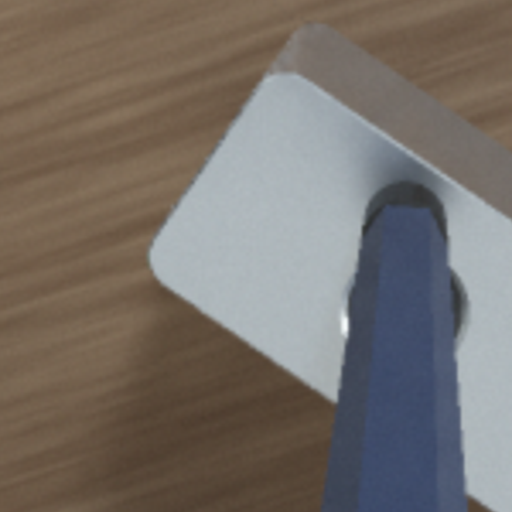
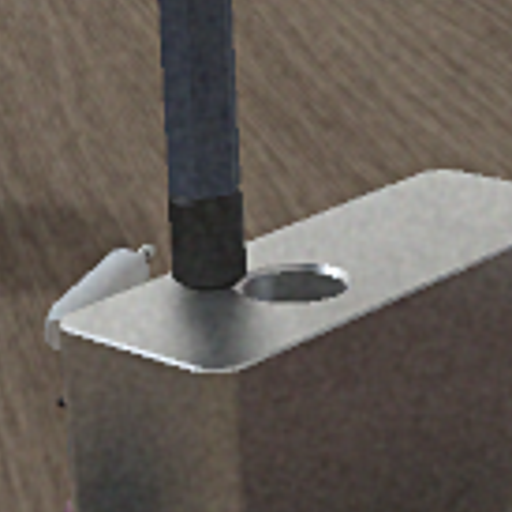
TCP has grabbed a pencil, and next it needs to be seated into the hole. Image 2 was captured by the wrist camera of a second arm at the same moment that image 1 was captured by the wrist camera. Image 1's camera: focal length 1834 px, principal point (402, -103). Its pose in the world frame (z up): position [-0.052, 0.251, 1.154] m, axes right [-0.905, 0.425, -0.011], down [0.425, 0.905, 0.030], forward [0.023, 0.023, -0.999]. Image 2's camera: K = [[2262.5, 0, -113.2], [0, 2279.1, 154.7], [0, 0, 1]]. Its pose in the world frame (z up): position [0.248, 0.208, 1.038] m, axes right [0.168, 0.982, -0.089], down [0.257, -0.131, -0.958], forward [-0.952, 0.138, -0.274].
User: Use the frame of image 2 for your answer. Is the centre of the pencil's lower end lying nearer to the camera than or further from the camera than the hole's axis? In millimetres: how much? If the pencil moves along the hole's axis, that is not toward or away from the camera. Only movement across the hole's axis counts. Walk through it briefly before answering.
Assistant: Image 2: leading end at (209, 281), hole at (293, 282)
Image 1: leading end at (405, 221), hole at (404, 312)
Let g be the gap along the axis, d the offset away from image 2's camera, and s the offset to the right in image 2
s ≈ -11.1 mm
In image 2 it looks 0.6 mm out along the axis: 0.94 g + 0.34 d + 0.01 s = 0.6
In image 1 it looks -0.4 mm across the axis (right is positive): 0.99 d + 0.17 s = -0.4
Solving: g = 0.2 mm, d = 1.5 mm
Answer: Further, 1.5 mm
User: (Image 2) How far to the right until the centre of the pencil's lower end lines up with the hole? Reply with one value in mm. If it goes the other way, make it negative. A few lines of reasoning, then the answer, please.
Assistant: Leading end at (209, 281), hole at (293, 282)
Gap along the axis ≈ 0.2 mm
Pushed straight in, it lands at (209, 282)
Its miss has a component of 83.3 px to the left
Scale that way ≈ 7.53 px/mm
Offset = 83.3 / 7.53 = 11.1 mm
Answer: 11.1
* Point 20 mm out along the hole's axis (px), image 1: (403, 359)
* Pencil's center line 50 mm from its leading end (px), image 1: (401, 331)
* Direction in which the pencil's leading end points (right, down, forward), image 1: [0.01, -0.03, 1.00]
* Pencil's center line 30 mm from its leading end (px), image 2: (198, 64)
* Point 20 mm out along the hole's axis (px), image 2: (287, 138)
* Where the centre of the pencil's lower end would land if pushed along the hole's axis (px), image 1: (405, 220)
